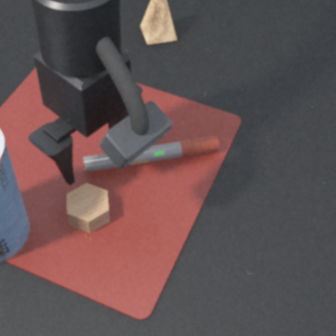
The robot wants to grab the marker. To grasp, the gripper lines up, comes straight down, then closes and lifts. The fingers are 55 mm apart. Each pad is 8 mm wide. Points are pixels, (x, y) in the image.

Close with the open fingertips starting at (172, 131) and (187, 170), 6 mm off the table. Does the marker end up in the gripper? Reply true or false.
true
